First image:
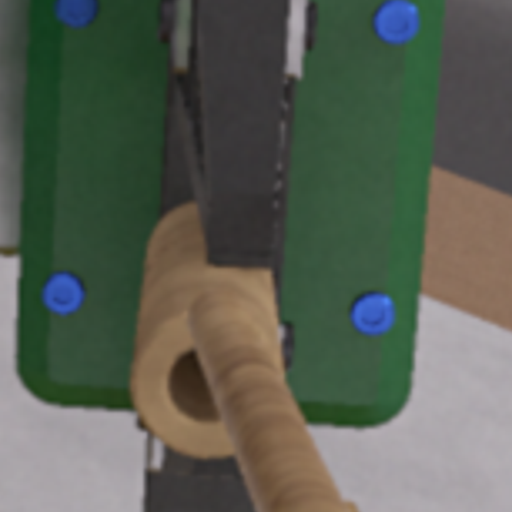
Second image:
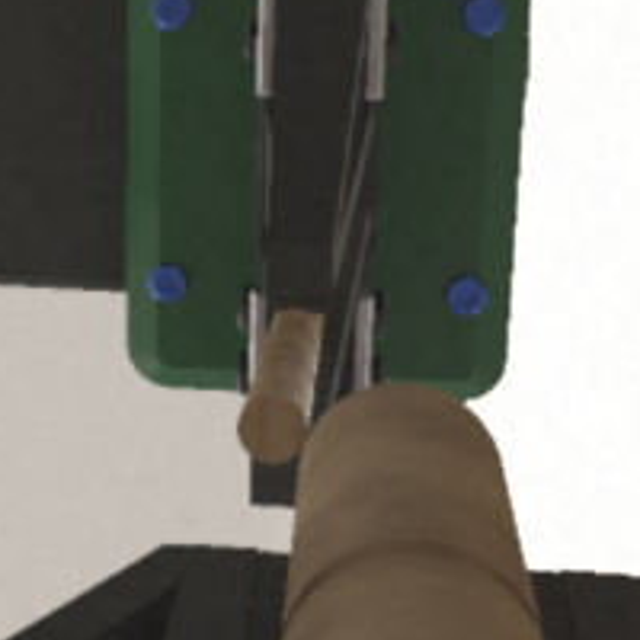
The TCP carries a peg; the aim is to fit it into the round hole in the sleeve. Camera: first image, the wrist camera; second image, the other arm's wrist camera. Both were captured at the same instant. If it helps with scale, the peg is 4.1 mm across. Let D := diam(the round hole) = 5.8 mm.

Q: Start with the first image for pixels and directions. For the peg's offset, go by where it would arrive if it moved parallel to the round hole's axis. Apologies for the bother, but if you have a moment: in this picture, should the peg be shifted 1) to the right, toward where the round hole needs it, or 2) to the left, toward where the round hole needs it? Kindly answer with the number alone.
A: 2
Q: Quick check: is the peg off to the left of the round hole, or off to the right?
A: It's off to the right.
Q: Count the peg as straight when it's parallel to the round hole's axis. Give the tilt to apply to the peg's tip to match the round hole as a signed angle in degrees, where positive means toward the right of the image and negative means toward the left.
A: +7°
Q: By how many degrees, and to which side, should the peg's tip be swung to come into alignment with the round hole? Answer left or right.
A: 7 degrees, right
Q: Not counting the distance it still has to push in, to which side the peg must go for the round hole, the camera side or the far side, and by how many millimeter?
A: To the far side, 7.3 mm.
